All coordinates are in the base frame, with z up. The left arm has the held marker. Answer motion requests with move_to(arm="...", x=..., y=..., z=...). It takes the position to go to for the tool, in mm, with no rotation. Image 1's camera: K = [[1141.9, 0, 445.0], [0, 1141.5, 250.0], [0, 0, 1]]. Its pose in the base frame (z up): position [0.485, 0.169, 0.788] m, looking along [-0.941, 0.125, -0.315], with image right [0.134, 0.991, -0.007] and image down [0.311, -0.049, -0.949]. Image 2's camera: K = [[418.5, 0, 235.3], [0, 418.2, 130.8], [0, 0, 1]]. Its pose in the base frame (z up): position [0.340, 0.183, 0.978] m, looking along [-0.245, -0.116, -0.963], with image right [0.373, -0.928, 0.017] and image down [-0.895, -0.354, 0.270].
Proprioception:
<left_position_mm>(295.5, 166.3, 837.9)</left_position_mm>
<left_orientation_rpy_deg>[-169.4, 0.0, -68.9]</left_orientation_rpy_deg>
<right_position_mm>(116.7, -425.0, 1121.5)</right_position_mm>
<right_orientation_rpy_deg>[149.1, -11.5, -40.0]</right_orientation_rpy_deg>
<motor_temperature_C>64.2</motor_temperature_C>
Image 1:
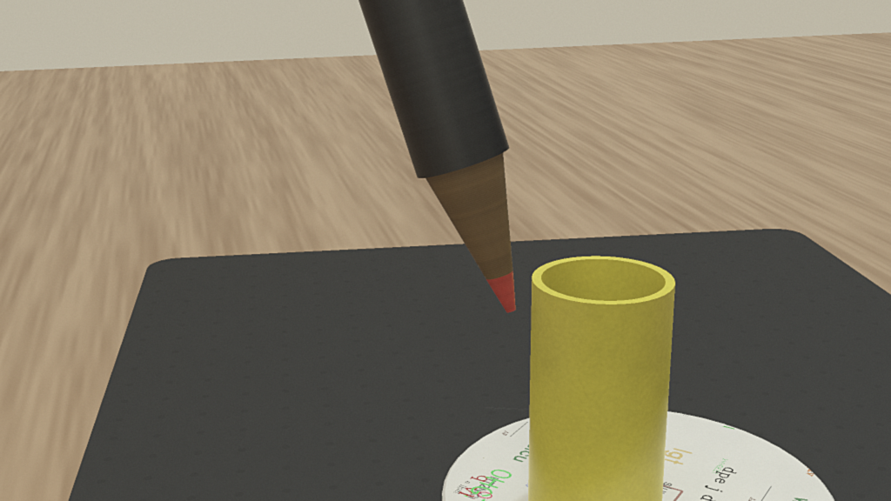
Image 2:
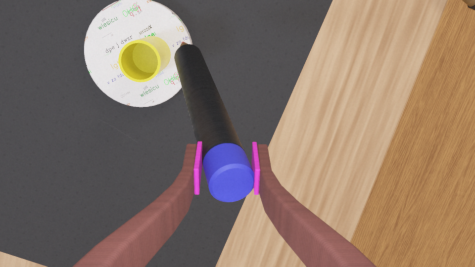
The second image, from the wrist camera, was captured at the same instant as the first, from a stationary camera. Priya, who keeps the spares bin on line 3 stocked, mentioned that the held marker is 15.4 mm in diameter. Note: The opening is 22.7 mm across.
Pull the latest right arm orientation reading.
[149.1, -11.5, -40.0]
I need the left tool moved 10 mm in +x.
move_to(arm="left", x=305.5, y=166.3, z=837.9)
